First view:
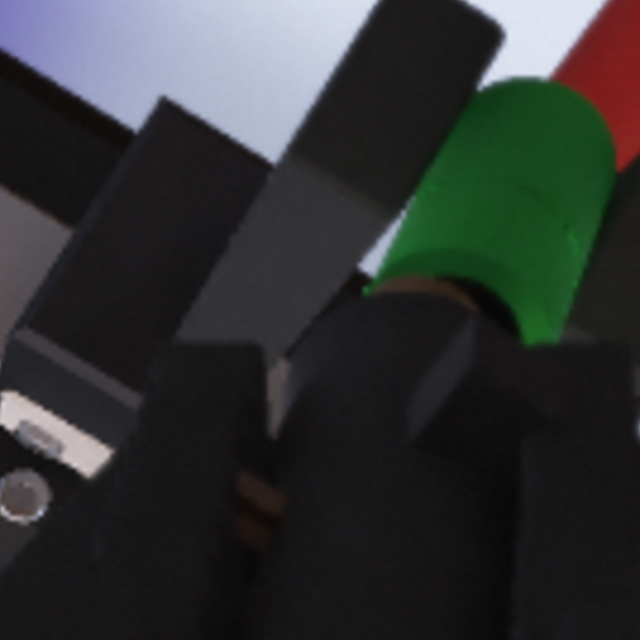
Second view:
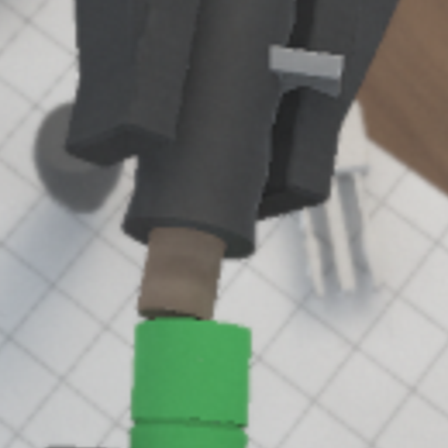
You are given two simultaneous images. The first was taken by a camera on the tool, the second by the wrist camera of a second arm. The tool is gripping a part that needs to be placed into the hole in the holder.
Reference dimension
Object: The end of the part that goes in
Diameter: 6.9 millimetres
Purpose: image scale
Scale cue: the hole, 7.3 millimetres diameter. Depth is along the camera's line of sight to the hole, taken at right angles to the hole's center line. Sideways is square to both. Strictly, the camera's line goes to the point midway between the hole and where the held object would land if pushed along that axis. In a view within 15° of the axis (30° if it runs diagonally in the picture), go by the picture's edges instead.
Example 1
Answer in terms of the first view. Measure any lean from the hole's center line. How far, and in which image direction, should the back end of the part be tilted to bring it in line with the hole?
7.9° to the left

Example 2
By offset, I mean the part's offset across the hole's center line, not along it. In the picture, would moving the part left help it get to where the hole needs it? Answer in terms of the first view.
No

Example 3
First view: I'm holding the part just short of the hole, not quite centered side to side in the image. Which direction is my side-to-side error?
Leftward.

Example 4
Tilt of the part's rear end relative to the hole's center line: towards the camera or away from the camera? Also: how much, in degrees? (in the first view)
3.7° towards

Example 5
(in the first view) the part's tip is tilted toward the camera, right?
no

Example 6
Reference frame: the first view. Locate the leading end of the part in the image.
[417, 331]

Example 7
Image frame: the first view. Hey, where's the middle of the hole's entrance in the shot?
[453, 337]

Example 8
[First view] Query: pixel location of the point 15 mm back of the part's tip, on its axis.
[398, 478]

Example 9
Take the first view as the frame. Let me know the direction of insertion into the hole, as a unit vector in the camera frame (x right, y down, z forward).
[0.15, -0.48, 0.86]

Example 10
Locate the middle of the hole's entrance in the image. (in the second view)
[193, 328]

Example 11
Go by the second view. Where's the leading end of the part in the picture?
[173, 319]

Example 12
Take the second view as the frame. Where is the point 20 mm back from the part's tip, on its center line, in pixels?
[211, 111]

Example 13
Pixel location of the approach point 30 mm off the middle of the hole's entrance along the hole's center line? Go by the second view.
[208, 8]

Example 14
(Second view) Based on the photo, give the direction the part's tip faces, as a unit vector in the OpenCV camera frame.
[-0.18, 0.94, -0.30]

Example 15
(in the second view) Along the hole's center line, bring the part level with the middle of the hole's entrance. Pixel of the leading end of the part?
[173, 326]

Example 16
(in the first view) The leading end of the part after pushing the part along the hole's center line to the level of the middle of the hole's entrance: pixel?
[420, 325]

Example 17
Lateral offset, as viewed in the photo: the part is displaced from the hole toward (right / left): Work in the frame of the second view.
Left
